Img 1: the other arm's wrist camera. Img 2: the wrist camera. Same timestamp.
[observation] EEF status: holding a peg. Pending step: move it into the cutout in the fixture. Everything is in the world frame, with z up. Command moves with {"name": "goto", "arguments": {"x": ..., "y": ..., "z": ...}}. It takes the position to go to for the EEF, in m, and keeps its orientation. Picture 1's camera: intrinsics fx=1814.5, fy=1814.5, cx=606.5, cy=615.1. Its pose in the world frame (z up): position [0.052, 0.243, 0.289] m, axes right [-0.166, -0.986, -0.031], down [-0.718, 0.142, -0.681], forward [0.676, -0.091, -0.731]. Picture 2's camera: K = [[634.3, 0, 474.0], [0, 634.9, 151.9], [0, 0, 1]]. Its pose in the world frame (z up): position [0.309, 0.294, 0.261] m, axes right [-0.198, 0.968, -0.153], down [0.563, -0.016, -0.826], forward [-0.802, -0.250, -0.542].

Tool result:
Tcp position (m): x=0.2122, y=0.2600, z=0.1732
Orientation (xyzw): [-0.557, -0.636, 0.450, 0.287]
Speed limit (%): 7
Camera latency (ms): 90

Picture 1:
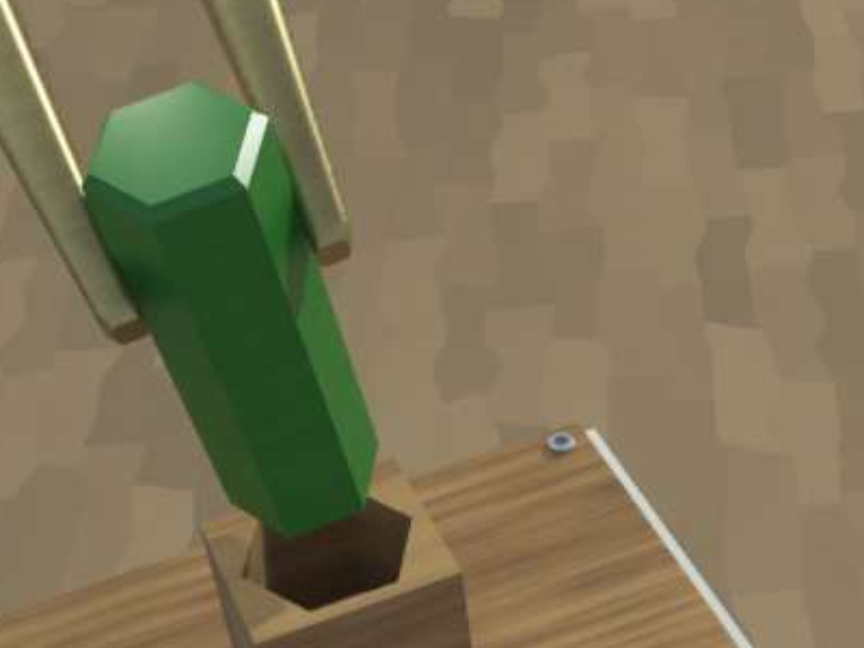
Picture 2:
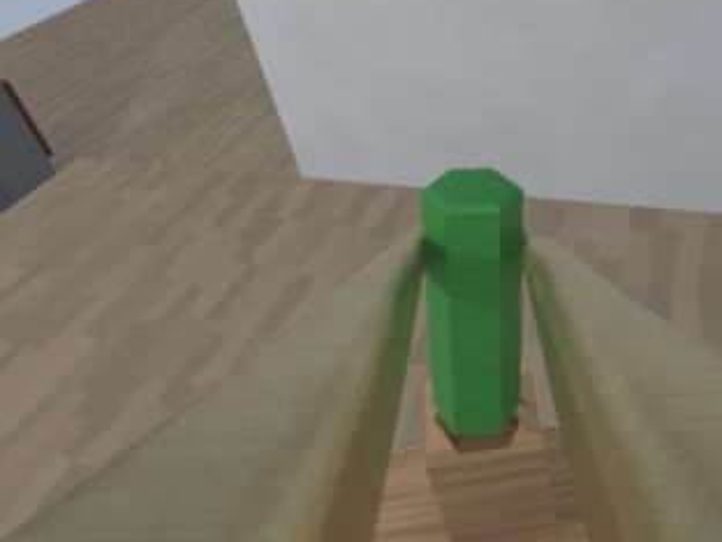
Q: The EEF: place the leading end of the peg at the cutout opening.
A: {"name": "goto", "arguments": {"x": 0.2081, "y": 0.2588, "z": 0.1650}}
